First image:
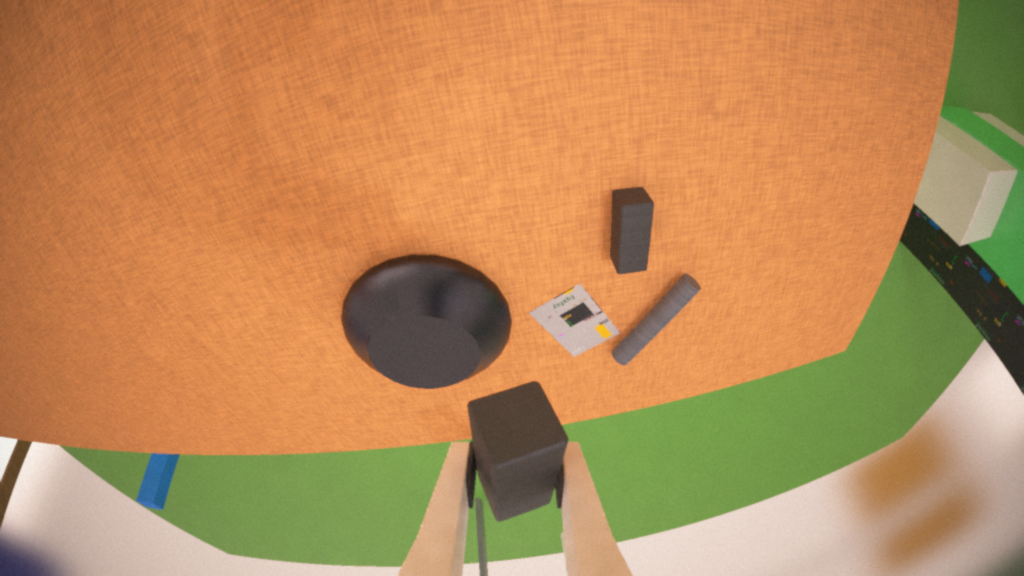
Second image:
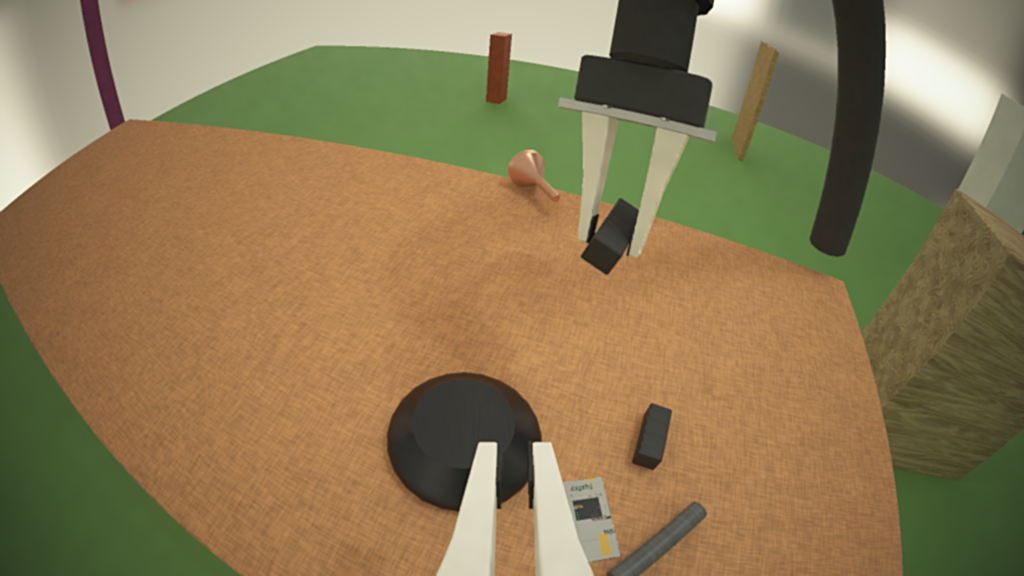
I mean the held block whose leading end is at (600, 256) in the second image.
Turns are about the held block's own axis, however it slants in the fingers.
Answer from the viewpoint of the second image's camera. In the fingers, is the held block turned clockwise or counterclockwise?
Clockwise

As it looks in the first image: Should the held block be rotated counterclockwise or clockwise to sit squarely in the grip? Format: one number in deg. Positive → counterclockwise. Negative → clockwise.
-21.6

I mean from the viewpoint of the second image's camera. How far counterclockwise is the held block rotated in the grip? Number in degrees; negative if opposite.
-21.6

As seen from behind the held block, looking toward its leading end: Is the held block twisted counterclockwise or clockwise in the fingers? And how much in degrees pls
Counterclockwise, 21.6 degrees
